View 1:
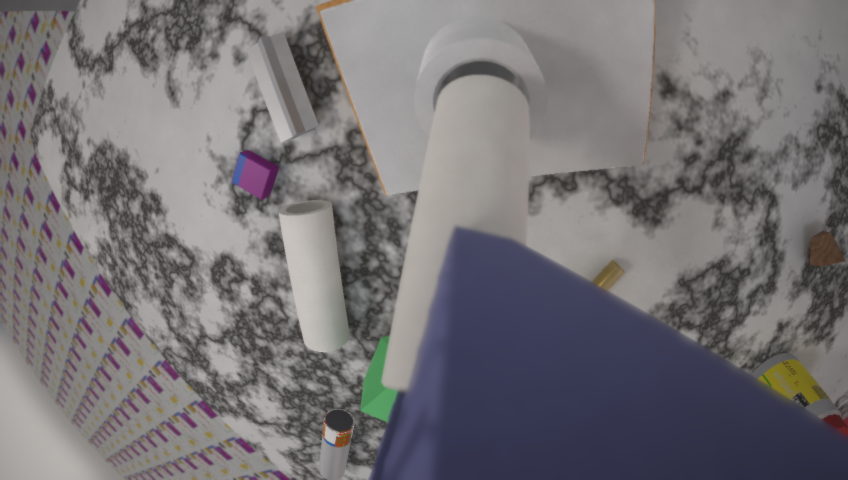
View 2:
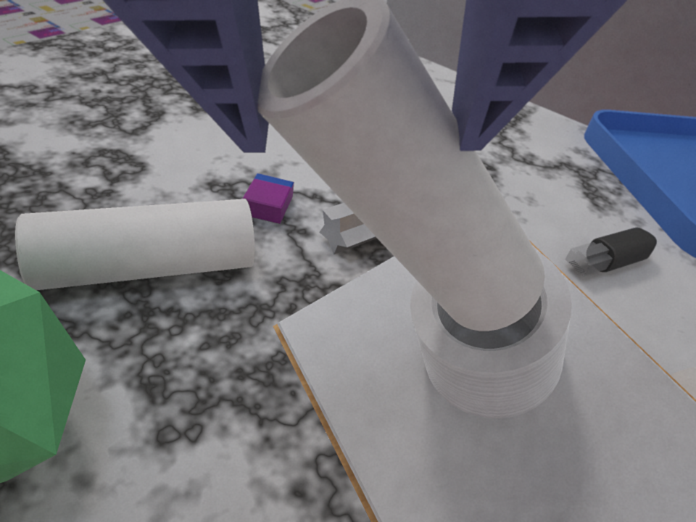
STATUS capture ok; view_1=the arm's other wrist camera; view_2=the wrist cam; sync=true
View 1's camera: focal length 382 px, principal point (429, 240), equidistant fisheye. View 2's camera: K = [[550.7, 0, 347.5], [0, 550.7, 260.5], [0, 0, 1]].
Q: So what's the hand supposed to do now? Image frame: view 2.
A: Tilt the held pipe's tail end 19 degrees to the right, pivoting on its tip. Move the held pipe 1 mm to the left. Then slide it straight in.

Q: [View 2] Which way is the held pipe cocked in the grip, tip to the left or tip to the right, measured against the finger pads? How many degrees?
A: Right, 33 degrees
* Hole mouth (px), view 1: (481, 103)
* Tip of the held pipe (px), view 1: (482, 110)
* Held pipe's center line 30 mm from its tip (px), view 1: (473, 198)
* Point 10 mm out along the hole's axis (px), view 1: (483, 118)
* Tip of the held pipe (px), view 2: (491, 283)
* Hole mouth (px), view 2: (487, 300)
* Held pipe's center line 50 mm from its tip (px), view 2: (394, 156)
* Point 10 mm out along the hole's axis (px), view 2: (486, 279)
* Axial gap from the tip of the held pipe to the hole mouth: 7 mm
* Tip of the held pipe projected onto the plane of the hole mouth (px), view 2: (492, 298)
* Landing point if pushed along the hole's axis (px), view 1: (481, 99)

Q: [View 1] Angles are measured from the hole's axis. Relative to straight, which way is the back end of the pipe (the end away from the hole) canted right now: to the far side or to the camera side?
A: Far side

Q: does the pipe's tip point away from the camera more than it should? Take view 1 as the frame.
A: no
